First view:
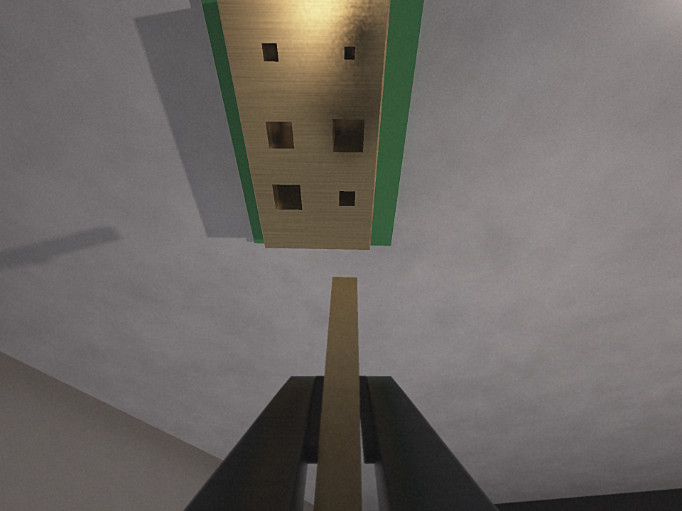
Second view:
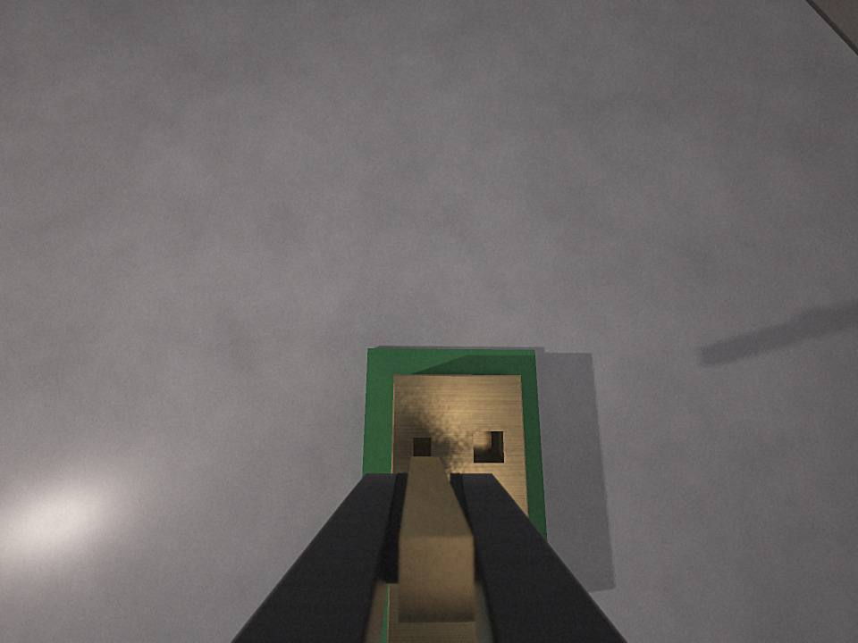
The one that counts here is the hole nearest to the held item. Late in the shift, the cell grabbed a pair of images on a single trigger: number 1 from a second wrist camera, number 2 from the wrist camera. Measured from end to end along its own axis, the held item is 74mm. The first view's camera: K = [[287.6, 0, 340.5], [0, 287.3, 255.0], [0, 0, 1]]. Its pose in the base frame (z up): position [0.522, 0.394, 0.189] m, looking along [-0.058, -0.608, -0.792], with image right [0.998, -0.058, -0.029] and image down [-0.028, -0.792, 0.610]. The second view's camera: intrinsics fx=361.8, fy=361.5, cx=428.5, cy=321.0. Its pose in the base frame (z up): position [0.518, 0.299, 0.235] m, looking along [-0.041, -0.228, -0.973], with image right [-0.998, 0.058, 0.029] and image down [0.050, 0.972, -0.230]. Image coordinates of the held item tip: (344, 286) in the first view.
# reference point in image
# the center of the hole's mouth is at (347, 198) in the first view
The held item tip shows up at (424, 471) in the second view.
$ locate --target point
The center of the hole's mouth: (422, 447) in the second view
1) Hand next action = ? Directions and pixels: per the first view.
It's lined up and straight, so guide it straight in.
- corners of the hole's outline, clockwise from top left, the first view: (338, 191), (355, 191), (354, 205), (338, 205)
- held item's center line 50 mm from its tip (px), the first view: (340, 431)
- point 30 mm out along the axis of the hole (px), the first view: (346, 226)
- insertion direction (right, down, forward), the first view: [0.03, -0.61, 0.79]
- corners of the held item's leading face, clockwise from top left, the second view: (410, 456), (438, 456), (438, 486), (410, 486)
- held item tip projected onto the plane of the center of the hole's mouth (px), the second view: (422, 447)
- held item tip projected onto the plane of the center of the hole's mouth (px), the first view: (346, 198)
